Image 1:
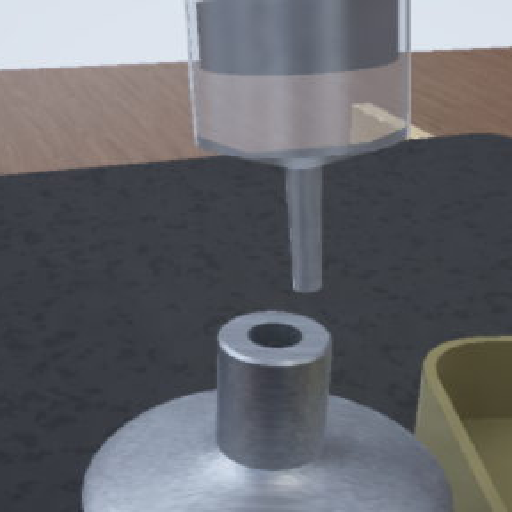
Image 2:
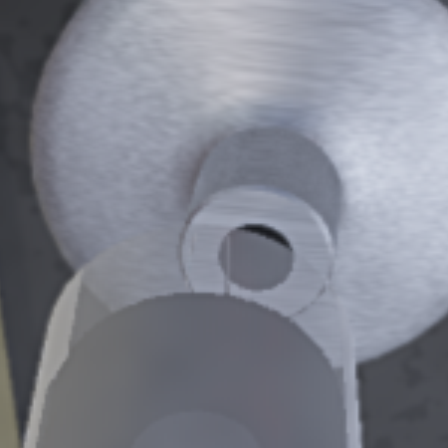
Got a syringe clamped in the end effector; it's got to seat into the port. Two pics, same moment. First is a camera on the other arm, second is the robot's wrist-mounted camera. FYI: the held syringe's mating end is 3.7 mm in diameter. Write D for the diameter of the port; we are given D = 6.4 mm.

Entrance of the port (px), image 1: (275, 335)
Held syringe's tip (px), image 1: (307, 287)
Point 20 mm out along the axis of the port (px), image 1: (282, 168)
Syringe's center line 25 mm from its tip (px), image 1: (298, 46)
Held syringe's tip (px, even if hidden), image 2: (210, 242)
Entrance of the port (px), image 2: (256, 257)
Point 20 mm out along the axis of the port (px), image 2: (231, 368)
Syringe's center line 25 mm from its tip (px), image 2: (198, 424)
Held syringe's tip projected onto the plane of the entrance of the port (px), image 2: (221, 201)
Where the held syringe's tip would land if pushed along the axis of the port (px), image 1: (303, 357)
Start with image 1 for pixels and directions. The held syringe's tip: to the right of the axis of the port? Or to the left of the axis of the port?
Right
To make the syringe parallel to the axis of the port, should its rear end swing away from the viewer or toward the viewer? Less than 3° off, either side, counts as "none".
Toward
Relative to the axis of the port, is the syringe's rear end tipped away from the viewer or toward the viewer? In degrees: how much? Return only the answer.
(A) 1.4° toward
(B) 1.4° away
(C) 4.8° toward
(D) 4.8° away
D
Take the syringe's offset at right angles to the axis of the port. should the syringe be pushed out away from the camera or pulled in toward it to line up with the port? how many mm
pushed out away from the camera, 4.9 mm
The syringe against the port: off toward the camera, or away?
toward the camera
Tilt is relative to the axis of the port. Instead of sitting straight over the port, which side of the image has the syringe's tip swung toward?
Right
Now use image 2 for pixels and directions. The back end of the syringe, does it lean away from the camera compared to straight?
Yes
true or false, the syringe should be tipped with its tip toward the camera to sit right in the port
false
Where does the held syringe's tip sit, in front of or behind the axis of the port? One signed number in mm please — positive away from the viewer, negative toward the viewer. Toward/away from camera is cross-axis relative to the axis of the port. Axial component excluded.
-4.4
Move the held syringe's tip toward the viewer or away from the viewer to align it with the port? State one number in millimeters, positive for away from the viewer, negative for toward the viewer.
4.4
